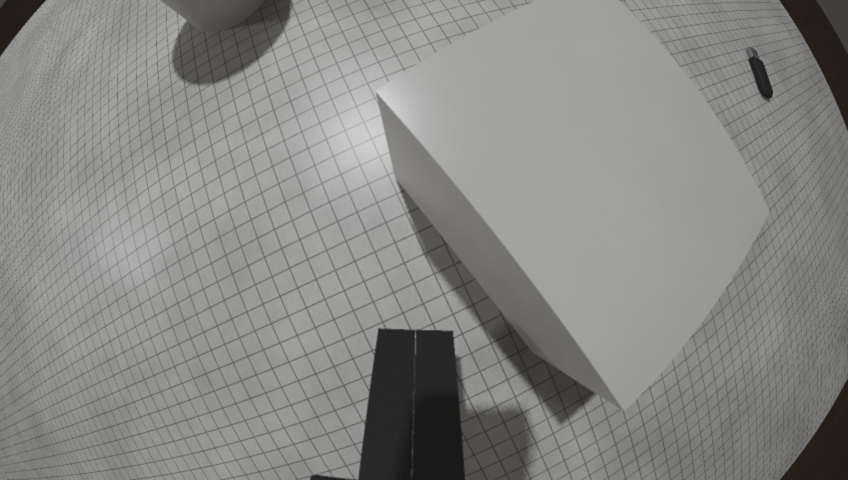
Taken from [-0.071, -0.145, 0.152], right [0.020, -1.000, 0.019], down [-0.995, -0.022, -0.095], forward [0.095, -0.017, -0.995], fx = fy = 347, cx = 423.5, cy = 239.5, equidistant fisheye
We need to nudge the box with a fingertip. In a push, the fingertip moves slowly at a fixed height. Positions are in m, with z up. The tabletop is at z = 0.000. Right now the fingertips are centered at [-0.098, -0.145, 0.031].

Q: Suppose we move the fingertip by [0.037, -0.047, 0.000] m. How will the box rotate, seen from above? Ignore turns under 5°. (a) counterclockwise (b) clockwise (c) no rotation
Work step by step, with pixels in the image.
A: The push goes from [415, 348] to [545, 247].
In the image, it goes mostly right.
The center of mass is at [572, 187]. Projected to the push's height, it's at [563, 192].
The push's line passes below the center of mass.
Pushing right, below the center of mass, turns it counterclockwise.
Answer: a
